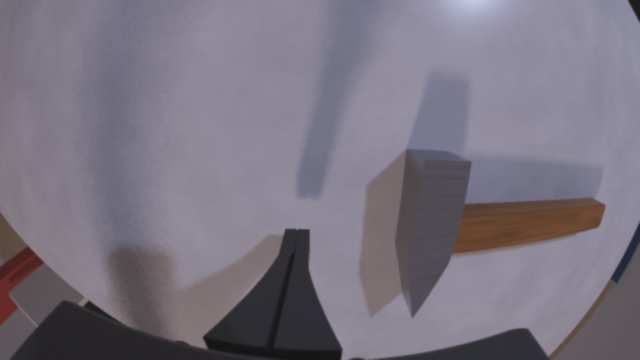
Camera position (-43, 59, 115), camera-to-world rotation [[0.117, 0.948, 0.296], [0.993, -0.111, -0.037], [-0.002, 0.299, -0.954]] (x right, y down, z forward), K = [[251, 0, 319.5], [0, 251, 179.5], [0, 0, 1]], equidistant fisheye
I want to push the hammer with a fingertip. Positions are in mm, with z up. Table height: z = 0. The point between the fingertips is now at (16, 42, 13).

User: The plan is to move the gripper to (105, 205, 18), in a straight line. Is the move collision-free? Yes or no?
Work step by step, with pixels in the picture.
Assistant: Path of the gripper's tip: (297, 237) to (529, 301)
Height above the table: 13 mm to 18 mm
After 51 mm, a finger hits the hammer at (408, 272).
Answer: No
